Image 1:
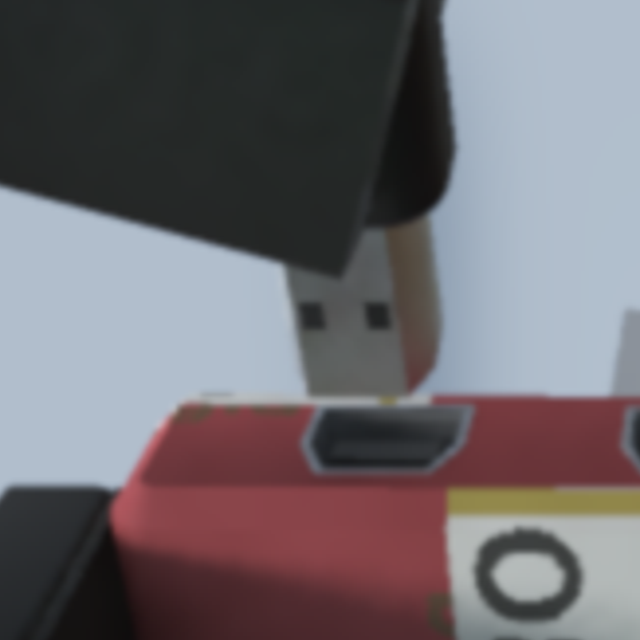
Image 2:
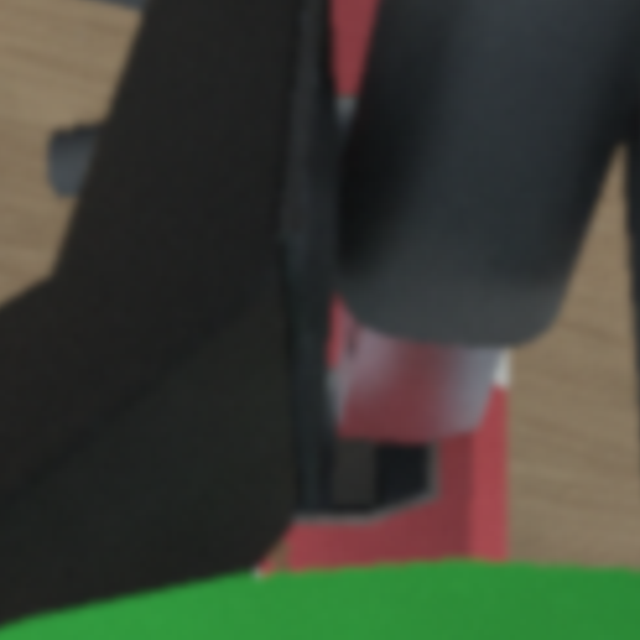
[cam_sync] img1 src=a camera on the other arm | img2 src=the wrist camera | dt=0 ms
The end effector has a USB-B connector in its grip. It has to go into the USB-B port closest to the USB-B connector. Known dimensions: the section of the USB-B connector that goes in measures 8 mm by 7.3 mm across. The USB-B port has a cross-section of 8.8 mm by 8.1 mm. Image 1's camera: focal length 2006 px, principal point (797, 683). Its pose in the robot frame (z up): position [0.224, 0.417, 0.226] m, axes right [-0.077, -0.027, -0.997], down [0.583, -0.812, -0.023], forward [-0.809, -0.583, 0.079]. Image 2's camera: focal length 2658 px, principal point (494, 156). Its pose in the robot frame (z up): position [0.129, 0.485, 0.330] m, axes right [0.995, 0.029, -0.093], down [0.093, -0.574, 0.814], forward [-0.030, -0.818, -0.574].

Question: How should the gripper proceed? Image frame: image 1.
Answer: Tilt the USB-B connector's back end 2.2° right and 10.6° away from the camera, pivoting on its leading end. Move the USB-B connector 3.1 mm away from the camera. Then push it straight in.
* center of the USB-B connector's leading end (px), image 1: (367, 363)
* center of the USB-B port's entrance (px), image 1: (384, 438)
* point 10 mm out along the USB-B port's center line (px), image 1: (367, 282)
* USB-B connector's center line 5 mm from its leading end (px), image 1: (356, 289)
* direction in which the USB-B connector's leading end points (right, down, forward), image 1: [-0.02, 0.72, 0.70]
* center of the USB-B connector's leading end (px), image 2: (408, 377)
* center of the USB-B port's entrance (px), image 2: (354, 444)
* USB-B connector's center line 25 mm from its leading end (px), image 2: (495, 77)
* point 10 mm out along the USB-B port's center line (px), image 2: (344, 341)
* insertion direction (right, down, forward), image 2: [0.01, 0.61, 0.79]
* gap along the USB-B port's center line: 6.3 mm
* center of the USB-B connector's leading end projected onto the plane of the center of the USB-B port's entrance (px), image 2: (412, 441)
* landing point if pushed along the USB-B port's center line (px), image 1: (379, 461)
